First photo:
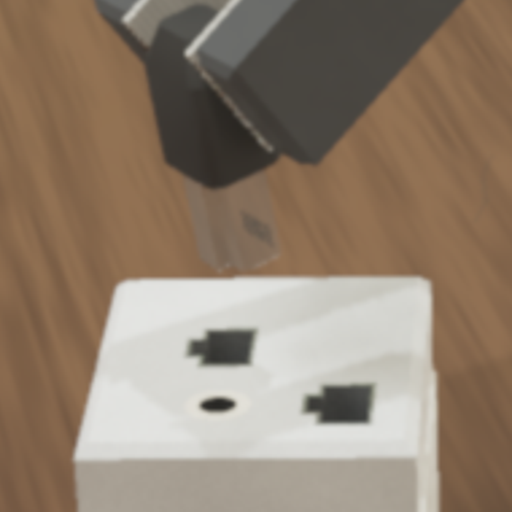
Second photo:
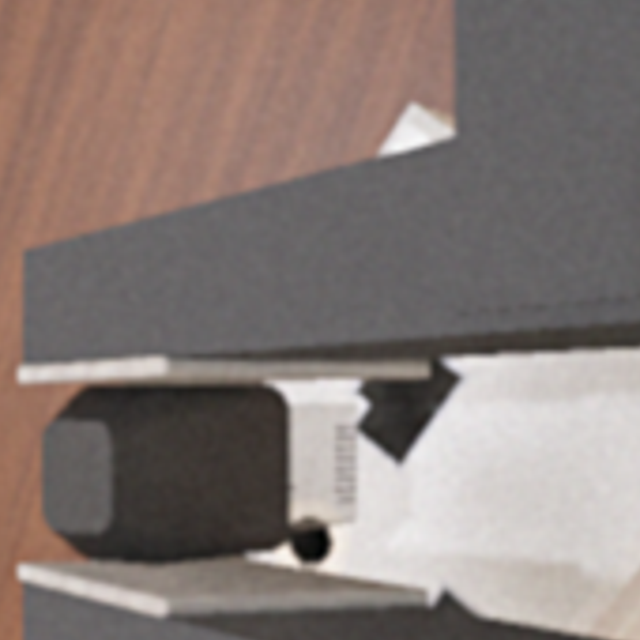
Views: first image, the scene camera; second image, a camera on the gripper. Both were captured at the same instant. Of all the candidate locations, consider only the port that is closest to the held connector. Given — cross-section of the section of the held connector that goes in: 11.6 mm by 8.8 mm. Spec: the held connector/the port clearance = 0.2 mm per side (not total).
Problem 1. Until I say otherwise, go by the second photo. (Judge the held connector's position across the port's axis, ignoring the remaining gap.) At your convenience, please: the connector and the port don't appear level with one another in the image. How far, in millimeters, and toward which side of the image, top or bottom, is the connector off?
Toward the bottom, 5.8 mm
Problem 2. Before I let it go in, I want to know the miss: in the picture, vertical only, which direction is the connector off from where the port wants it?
Down
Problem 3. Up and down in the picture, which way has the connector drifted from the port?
Down
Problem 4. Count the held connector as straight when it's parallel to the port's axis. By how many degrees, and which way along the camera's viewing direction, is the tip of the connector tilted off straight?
9.1° toward the camera
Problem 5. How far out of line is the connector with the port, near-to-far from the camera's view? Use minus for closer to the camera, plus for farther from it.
+0.7 mm
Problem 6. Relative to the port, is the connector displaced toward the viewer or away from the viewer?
Away from the viewer
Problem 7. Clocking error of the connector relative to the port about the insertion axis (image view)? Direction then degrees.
CCW 36.8 deg
